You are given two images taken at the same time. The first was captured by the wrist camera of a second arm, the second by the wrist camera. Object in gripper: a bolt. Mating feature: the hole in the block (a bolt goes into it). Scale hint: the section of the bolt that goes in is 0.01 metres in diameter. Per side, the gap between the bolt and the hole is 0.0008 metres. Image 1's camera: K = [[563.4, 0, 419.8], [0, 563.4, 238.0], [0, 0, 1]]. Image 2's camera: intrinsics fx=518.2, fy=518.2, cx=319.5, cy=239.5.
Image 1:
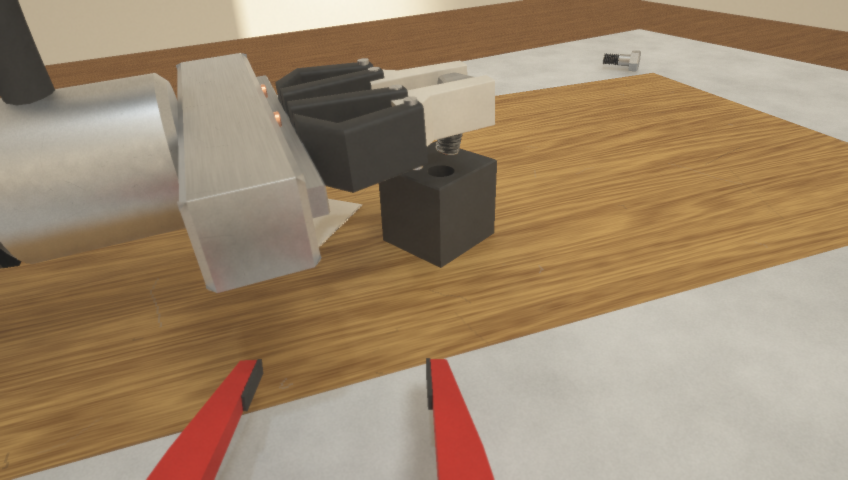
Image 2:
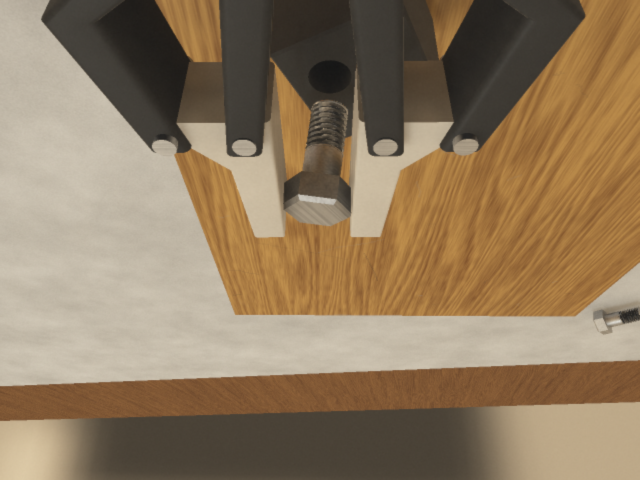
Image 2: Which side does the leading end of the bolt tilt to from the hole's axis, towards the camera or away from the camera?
Towards
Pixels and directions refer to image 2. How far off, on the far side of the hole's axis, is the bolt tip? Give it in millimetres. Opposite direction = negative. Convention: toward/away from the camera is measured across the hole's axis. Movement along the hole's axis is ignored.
+2.9
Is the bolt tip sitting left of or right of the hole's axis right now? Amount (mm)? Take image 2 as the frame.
0.0 mm
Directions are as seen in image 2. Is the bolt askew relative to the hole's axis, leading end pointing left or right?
Right
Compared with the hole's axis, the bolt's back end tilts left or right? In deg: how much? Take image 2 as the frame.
Left, 7 degrees
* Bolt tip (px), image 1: (447, 150)
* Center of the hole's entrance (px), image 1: (440, 171)
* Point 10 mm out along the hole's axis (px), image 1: (440, 148)
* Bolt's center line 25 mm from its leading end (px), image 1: (459, 91)
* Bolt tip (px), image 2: (330, 109)
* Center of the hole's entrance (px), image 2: (329, 77)
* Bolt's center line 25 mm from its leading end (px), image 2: (318, 195)
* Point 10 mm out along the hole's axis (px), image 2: (330, 105)
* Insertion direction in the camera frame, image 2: [0.00, -0.87, 0.49]
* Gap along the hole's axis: 8.8 mm
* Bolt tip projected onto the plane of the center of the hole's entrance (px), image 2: (329, 85)
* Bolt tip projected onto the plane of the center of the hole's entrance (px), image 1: (447, 169)
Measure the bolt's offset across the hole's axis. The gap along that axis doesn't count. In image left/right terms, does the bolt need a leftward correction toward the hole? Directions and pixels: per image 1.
Yes
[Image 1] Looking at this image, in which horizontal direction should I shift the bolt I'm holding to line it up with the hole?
To the left.
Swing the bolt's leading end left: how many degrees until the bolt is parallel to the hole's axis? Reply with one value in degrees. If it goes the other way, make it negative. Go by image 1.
-11
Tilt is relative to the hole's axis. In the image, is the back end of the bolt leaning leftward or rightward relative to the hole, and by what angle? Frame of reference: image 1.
Rightward, 11°
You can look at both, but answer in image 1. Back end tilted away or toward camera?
toward
